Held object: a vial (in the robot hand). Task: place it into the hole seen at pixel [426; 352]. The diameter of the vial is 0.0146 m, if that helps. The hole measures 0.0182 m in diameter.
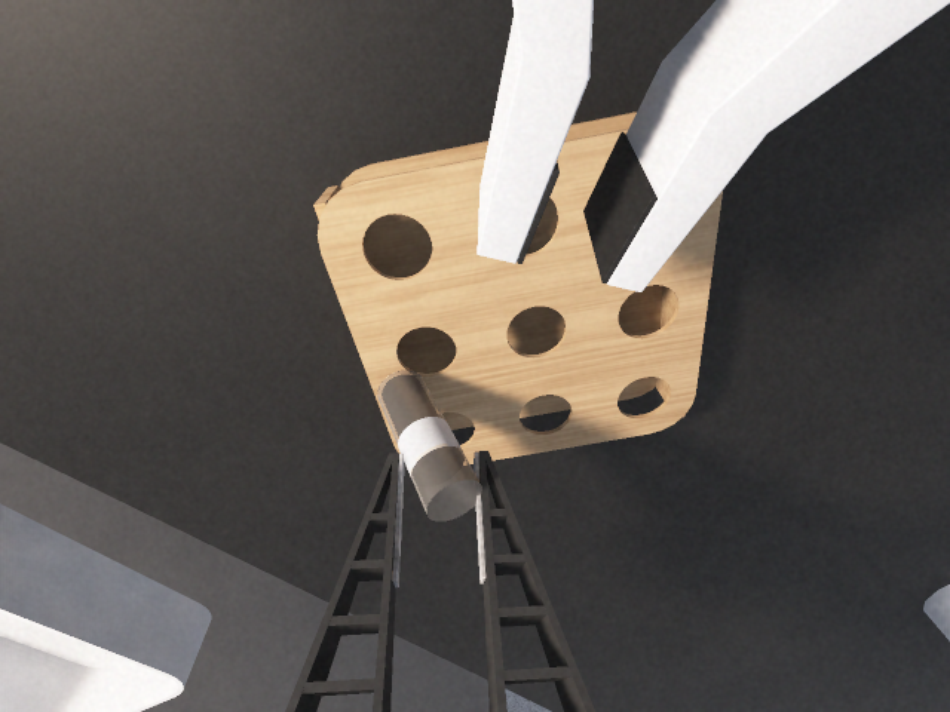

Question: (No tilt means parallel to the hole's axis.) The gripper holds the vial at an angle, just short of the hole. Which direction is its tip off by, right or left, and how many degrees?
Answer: Left, 21 degrees
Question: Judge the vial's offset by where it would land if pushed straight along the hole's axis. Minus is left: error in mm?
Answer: -7.3 mm
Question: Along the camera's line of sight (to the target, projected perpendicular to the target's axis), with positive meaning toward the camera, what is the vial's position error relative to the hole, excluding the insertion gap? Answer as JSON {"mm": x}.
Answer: {"mm": -10.9}
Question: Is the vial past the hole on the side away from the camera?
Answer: Yes
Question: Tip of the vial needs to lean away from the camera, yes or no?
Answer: Yes
